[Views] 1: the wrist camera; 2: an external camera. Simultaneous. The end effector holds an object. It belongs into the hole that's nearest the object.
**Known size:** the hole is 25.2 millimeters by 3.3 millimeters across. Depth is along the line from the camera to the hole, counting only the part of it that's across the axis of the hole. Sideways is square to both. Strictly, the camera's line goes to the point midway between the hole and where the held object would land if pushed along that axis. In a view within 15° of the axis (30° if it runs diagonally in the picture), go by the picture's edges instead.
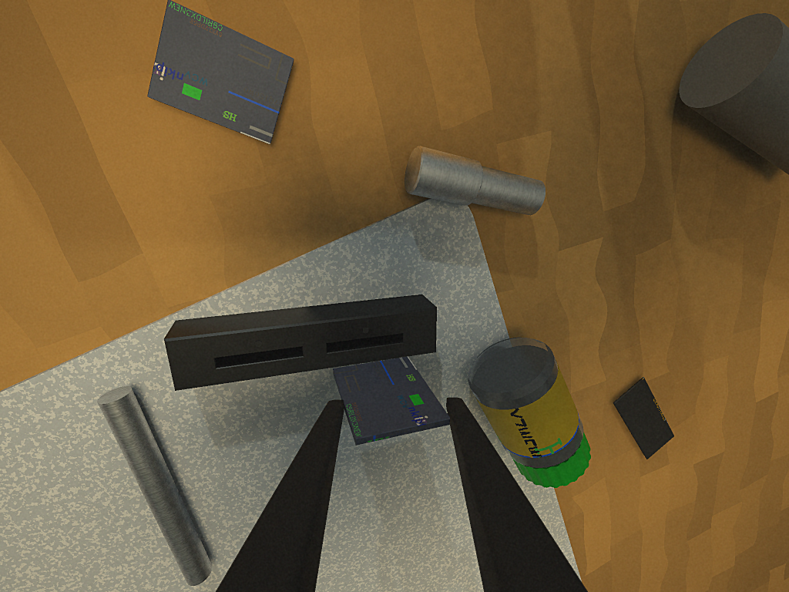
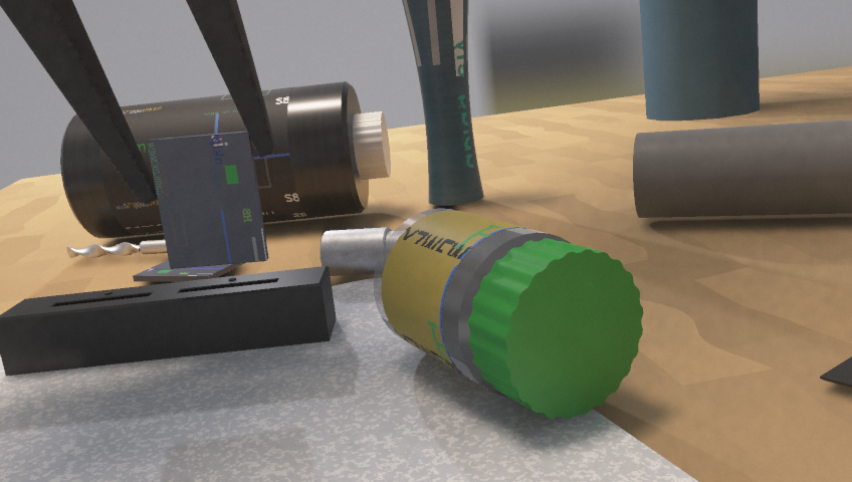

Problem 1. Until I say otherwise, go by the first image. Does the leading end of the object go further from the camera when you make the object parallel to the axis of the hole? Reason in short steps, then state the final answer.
If it were straight, the object would be seen about 30° from end-on
It's seen about 34° from end-on
Its rear end leans 34 - 30 = 4° further from the camera, so its leading end points nearer to the camera
Answer: Yes

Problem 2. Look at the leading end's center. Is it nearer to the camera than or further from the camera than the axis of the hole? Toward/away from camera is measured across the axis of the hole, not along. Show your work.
The first image: leading end at (371, 364), hole at (366, 343)
The second image: leading end at (219, 263), hole at (228, 285)
Let g be the gap along the axis, d the offset away from the first image's camera, and s the offset to the right in the first image
s ≈ -1.5 mm
In the first image it looks 6.7 mm out along the axis: 0.46 g + 0.89 d + 0.01 s = 6.7
In the second image it looks 5.6 mm out along the axis: 0.97 g - 0.26 d + 0.03 s = 5.6
Solving: g = 6.9 mm, d = 4.0 mm
Answer: Further
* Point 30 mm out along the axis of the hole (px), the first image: (390, 391)
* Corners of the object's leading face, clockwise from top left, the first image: (332, 368), (407, 356), (407, 361), (333, 374)
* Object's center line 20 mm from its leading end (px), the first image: (390, 402)
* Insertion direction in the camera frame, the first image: [-0.28, -0.30, 0.91]
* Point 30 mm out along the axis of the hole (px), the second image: (207, 169)
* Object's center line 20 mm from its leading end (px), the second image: (206, 185)
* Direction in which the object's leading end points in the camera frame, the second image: [0.08, 0.95, 0.29]
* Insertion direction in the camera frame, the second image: [0.11, 0.96, 0.24]
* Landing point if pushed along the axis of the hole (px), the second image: (224, 290)
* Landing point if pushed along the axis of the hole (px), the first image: (366, 355)

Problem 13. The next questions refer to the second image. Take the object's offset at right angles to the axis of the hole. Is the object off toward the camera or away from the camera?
toward the camera
